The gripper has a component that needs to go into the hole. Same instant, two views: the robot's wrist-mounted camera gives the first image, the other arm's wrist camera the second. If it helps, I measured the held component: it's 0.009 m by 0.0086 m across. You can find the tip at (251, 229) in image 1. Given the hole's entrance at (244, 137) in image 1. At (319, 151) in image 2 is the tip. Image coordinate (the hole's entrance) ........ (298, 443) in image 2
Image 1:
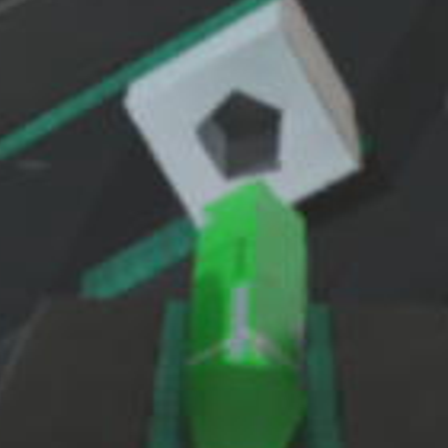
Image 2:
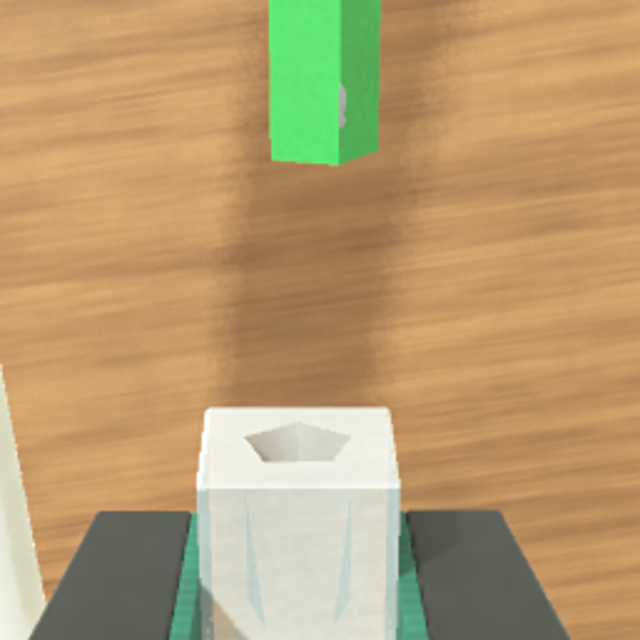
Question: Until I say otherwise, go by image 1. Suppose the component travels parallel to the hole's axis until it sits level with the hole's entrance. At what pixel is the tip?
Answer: (252, 152)
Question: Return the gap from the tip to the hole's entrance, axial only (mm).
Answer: 25.4 mm
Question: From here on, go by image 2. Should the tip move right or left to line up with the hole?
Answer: Left
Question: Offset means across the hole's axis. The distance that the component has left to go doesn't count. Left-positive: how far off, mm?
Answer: -1.8 mm
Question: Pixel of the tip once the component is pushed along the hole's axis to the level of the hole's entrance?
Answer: (318, 443)
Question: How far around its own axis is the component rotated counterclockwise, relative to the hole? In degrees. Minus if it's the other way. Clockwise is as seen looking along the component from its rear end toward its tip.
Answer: -18
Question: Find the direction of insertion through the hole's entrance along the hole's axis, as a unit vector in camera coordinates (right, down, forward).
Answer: [0.00, 0.88, 0.48]
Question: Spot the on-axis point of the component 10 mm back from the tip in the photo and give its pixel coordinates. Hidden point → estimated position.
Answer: (319, 20)
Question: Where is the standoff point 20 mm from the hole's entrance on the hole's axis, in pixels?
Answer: (296, 217)
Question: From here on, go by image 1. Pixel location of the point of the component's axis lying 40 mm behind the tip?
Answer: (243, 399)
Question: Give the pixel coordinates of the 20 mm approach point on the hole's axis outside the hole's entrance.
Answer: (242, 194)
